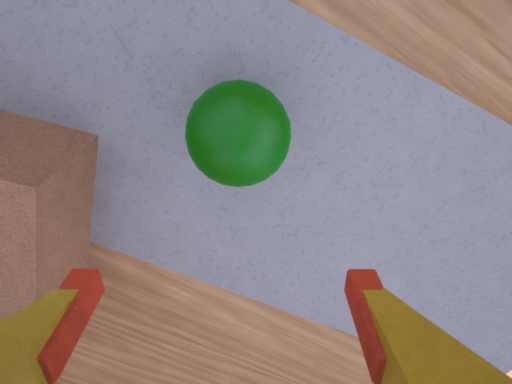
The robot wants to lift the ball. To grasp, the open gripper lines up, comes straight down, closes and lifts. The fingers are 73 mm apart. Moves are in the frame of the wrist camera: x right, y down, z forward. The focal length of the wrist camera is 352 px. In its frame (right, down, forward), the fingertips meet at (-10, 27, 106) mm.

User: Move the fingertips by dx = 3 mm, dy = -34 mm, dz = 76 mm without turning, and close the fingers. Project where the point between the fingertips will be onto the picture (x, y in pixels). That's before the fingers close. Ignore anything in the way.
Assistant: (242, 177)

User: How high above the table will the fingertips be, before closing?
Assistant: 58 mm

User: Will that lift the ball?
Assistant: No

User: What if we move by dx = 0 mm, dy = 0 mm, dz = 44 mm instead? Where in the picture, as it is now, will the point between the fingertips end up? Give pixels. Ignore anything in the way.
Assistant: (233, 254)

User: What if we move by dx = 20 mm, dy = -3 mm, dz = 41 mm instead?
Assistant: (280, 249)
